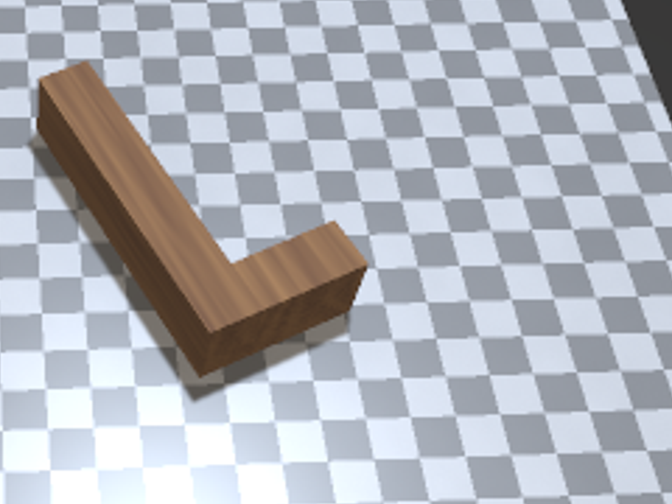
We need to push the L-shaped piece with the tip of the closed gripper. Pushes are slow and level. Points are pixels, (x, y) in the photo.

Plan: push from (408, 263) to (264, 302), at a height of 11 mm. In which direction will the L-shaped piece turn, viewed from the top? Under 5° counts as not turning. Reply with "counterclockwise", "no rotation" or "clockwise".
clockwise
